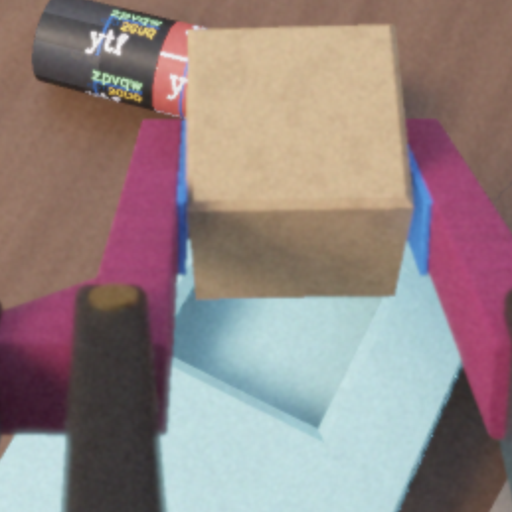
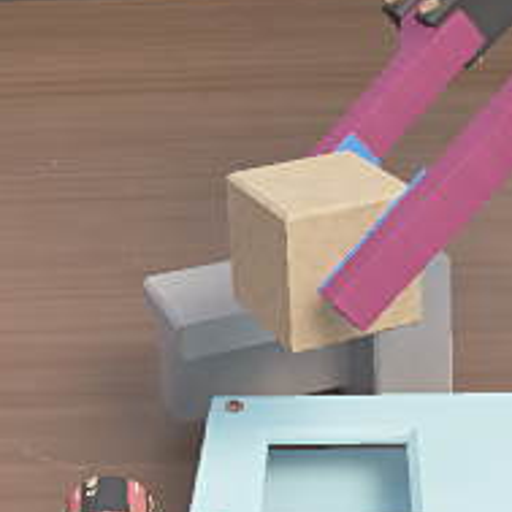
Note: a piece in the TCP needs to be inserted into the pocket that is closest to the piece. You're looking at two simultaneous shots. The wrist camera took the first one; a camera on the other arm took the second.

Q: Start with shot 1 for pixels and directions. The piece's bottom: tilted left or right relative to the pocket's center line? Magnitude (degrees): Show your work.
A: Bottom at (291, 213)
20 mm back along its center line: (294, 141)
If it were straight, that would be at (294, 141)
The difference has a component of 0.0 px left
At about 7.71 px/mm, that's 0.0 / 7.71 = 0.0 mm
Its upper end leans asin(0.0 / 20) = 0° that way
Answer: 0 degrees

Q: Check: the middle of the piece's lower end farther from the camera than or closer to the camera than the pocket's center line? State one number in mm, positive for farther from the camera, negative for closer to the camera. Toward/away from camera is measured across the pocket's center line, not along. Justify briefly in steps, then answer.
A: Shot 1: bottom at (291, 213), pocket at (275, 309)
Shot 2: bottom at (325, 313), pocket at (336, 468)
Let g be the gap along the axis, d the offset away from shot 1's camera, and s the offset to the right in shot 1
s ≈ 2.0 mm
In shot 1 it looks 13.7 mm out along the axis: 0.4 g + 0.92 d - 0.01 s = 13.7
In shot 2 it looks 29.6 mm out along the axis: 0.85 g - 0.2 d + 0.48 s = 29.6
Solving: g = 33.8 mm, d = 0.2 mm
Answer: 0.2

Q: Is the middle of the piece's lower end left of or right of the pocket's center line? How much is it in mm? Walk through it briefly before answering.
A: Bottom at (291, 213), pocket at (275, 309)
Gap along the axis ≈ 33.7 mm
Pushed straight in, it lands at (287, 308)
Its miss has a component of 12.0 px right
Scale that way ≈ 6.03 px/mm
Offset = 12.0 / 6.03 = 2.0 mm
Answer: Right, 2.0 mm

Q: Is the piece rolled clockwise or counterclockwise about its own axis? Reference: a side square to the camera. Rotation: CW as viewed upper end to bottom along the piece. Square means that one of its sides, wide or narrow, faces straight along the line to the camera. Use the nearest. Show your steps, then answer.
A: Across its bottom, its midline runs from (203, 214) to (380, 212)
Square to the camera, that would run from (203, 209) to (380, 217)
So it's rolled about 4° counterclockwise
Answer: Counterclockwise

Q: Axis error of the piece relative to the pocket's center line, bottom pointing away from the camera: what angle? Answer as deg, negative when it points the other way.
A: 0

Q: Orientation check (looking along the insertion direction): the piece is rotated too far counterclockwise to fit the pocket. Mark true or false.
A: True

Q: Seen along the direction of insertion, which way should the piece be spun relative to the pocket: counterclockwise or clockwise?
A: It should be spun clockwise.
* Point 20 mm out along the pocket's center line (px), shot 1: (276, 256)
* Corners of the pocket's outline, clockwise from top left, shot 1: (237, 204), (393, 274), (318, 426), (156, 345)
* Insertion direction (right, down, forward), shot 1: [0.06, 0.54, 0.84]
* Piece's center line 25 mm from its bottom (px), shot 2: (320, 192)
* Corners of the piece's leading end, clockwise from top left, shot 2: (239, 303), (352, 276), (414, 323), (294, 354)
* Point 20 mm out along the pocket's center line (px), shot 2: (332, 379)
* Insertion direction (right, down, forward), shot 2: [0.05, 0.94, 0.33]
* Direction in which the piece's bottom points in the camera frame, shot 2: [0.05, 0.94, 0.33]
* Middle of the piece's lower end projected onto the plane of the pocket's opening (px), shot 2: (331, 464)
